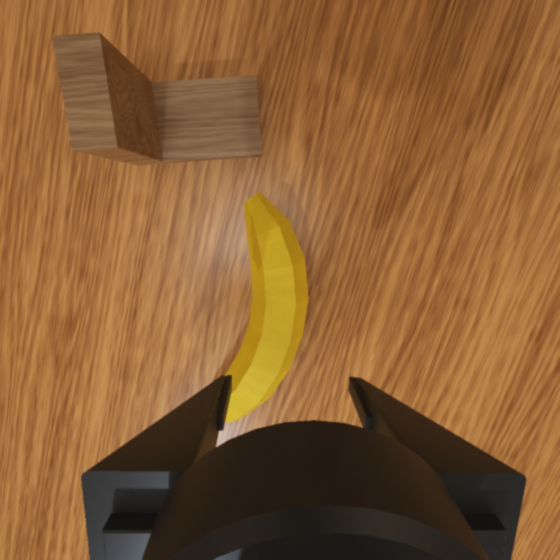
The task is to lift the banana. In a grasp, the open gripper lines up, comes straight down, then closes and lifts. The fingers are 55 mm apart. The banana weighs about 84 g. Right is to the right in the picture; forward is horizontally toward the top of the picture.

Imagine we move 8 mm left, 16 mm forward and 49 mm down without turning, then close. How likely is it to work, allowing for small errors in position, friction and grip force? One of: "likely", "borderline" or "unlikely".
borderline

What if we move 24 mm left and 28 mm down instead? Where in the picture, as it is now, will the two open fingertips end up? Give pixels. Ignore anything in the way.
(193, 357) and (295, 358)

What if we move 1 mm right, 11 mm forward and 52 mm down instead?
(241, 323) and (333, 325)
